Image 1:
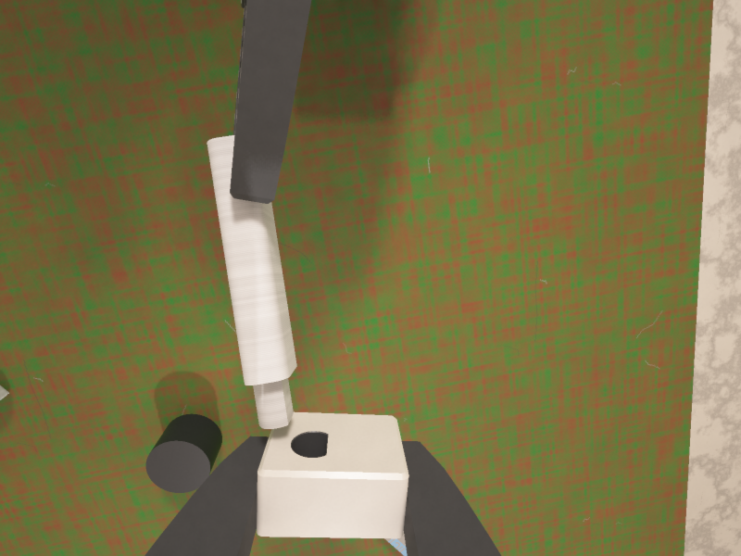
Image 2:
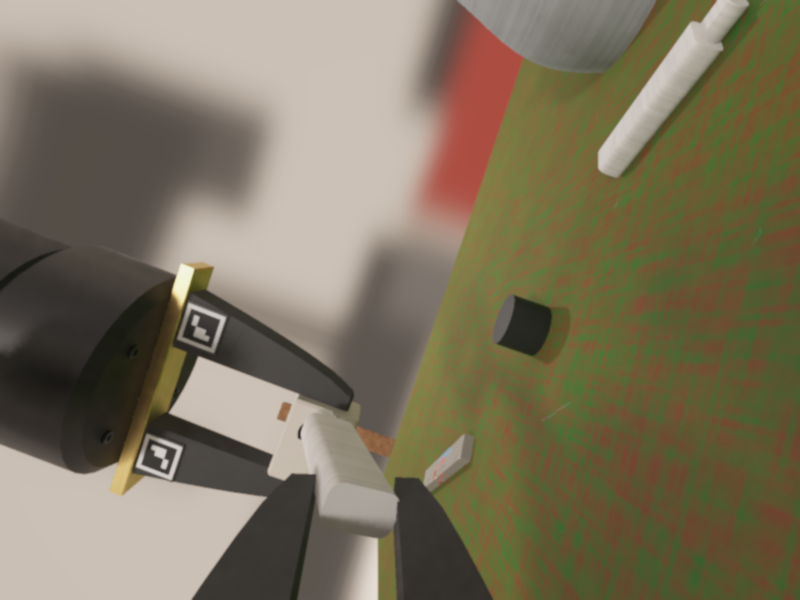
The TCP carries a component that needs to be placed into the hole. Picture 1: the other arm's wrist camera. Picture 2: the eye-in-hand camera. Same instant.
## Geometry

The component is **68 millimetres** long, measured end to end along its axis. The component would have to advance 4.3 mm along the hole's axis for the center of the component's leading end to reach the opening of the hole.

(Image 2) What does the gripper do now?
Swing the component's back end 11.8 deg to the left and 11.8 deg further from the camera, pivoting on its tip. Shift the component 2.6 mm to the left and 8.5 mm further from the camera. Then guide it straight in.
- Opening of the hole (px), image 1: (313, 443)
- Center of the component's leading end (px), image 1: (279, 421)
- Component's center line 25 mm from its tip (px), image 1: (264, 320)
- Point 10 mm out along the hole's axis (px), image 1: (315, 405)
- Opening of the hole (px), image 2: (311, 434)
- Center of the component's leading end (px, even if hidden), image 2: (323, 421)
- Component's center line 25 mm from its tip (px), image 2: (333, 445)
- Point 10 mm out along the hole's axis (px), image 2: (307, 447)
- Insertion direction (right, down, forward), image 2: [-0.04, -0.16, 0.99]
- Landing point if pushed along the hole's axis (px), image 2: (324, 416)
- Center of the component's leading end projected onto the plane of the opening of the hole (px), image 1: (279, 437)
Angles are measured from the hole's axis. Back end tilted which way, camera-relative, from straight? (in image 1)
Away from the camera.
